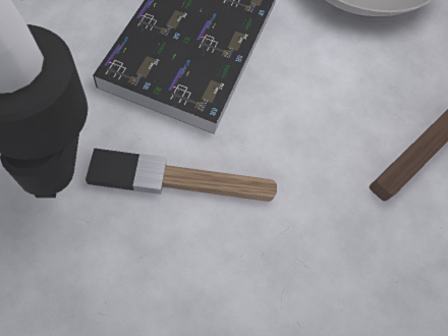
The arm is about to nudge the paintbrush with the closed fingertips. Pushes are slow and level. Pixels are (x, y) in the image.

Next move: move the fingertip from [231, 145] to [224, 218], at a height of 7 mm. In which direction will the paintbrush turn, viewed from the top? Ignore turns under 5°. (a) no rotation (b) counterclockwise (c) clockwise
c
